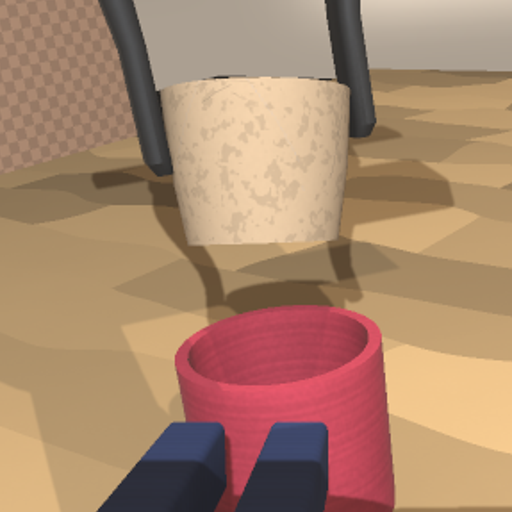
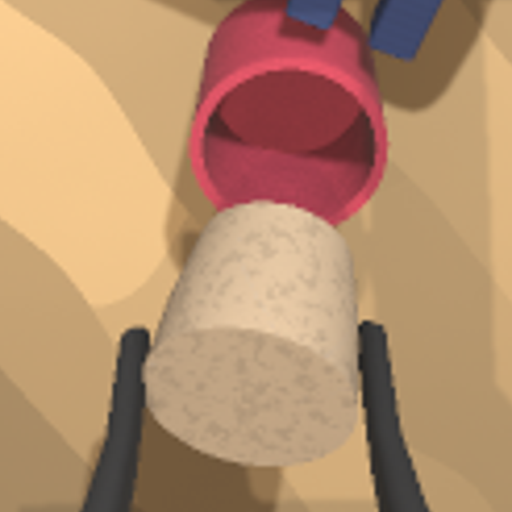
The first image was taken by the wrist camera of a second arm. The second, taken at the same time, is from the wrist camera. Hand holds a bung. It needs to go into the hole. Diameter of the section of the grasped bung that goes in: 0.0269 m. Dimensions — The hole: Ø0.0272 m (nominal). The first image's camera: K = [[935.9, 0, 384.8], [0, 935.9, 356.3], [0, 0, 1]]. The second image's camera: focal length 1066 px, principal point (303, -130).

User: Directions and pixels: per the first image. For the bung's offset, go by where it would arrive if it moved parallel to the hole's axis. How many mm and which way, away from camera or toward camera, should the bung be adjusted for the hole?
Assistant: 10.9 mm toward the camera.
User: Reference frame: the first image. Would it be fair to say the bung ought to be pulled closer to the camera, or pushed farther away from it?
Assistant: pulled
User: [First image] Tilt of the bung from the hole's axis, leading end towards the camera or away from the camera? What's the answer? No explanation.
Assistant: towards
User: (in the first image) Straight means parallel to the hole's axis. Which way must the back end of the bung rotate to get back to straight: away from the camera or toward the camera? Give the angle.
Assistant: Toward the camera, 17°
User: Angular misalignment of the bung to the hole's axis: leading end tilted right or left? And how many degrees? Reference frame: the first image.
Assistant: 5 degrees left
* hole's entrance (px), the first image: (278, 344)
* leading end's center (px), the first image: (263, 242)
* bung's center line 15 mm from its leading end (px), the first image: (258, 143)
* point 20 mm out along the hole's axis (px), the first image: (260, 215)
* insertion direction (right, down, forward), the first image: [0.08, 0.90, 0.42]
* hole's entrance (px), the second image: (289, 149)
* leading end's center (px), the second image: (275, 258)
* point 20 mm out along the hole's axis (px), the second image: (289, 222)
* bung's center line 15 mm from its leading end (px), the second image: (257, 348)
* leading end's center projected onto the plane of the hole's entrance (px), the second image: (276, 210)
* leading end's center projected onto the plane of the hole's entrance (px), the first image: (274, 317)
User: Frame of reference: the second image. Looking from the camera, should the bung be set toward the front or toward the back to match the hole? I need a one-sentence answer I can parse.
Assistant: It should be set toward the front.
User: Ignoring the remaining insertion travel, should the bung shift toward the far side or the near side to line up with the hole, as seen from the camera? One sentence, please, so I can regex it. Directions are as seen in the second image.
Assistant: It should shift toward the near side.
